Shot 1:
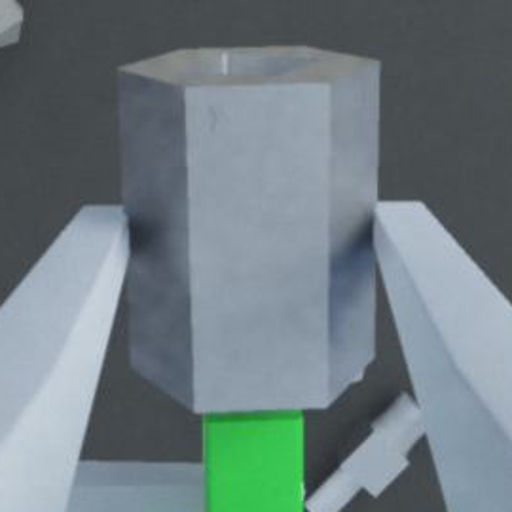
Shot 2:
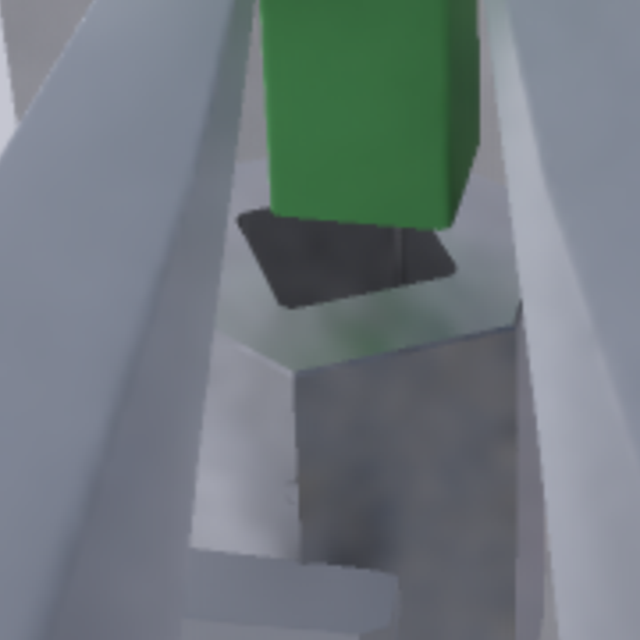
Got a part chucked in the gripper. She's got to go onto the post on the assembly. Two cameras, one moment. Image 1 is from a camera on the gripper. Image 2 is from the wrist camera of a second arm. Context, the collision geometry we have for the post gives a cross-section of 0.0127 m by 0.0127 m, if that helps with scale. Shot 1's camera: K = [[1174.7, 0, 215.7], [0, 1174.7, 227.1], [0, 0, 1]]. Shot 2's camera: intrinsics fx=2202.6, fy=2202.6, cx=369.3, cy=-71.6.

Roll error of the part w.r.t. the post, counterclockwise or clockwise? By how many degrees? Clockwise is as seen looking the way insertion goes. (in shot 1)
30° clockwise
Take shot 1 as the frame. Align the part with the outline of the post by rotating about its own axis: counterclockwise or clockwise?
Counterclockwise
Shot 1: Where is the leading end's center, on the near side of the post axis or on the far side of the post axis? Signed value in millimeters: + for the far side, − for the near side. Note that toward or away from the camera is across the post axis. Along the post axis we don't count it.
-3
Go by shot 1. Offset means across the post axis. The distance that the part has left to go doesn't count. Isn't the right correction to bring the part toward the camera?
No
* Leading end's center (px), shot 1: [252, 365]
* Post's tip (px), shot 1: [250, 399]
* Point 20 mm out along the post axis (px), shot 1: [248, 257]
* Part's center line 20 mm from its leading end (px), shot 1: [250, 216]
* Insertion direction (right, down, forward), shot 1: [0.02, 0.96, 0.29]
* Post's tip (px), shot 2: [377, 174]
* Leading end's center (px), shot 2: [344, 243]
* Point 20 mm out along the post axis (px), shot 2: [385, 406]
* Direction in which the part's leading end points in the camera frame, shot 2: [-0.03, -0.91, -0.42]
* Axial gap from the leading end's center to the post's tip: 6 mm
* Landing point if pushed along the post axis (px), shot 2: [341, 169]
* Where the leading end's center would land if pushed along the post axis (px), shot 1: [253, 408]
